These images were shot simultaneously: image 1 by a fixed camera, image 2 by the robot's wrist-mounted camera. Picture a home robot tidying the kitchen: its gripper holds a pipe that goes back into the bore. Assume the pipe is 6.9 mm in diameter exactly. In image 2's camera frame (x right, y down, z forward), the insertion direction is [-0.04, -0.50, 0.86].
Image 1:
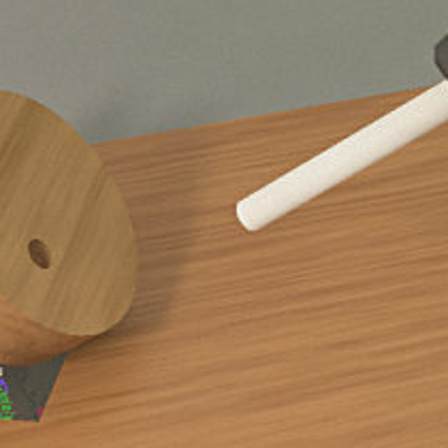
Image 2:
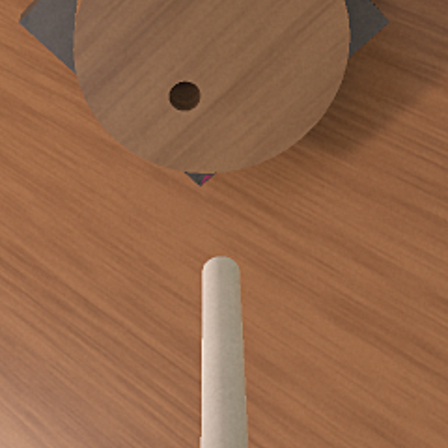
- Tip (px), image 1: (248, 215)
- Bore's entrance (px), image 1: (40, 253)
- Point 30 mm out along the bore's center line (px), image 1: (140, 198)
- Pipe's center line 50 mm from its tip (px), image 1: (436, 106)
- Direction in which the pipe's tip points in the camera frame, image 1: [-0.76, 0.41, 0.50]
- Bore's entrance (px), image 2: (184, 96)
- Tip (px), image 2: (221, 272)
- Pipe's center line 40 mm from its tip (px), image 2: (224, 412)
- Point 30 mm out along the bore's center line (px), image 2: (193, 155)
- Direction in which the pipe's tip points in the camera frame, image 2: [0.04, -0.49, 0.87]
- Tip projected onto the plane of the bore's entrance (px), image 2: (201, 150)
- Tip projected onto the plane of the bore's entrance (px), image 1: (69, 310)

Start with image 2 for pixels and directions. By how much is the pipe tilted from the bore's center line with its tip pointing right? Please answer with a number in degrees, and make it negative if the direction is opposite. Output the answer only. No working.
4

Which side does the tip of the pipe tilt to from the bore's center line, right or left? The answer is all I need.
Right

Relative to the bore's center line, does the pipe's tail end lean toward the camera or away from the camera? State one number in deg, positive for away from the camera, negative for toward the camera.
-1

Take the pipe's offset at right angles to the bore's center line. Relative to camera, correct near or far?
Near

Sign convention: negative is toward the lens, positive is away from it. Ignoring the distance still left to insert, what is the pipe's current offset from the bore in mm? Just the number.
14.0

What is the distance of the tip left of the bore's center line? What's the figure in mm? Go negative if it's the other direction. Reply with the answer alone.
-1.9

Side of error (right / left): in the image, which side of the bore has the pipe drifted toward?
Right
